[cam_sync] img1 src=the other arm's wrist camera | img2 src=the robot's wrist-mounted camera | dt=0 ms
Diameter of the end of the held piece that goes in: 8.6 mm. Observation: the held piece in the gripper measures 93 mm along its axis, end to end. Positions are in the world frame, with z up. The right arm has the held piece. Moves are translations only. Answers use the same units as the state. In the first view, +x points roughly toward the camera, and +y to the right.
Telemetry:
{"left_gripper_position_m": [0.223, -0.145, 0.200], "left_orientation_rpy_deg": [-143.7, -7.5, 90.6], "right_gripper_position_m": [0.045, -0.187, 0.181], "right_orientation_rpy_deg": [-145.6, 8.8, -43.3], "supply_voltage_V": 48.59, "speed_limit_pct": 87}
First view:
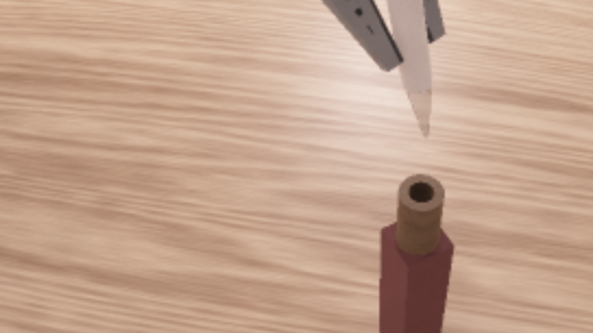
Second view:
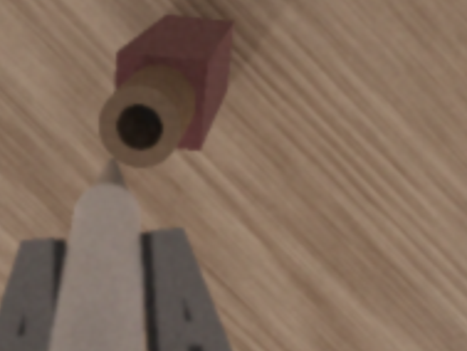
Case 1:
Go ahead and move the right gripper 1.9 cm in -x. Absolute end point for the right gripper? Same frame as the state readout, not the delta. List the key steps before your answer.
Now at [0.045, -0.187, 0.181]
Move by [-0.019, 0.000, 0.000]
x: 0.045 - 0.019 = 0.026
y: -0.187 + 0.000 = -0.187
z: 0.181 + 0.000 = 0.181
So: [0.026, -0.187, 0.181]
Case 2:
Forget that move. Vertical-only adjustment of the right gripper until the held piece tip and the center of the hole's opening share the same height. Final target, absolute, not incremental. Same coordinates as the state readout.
[0.045, -0.187, 0.151]
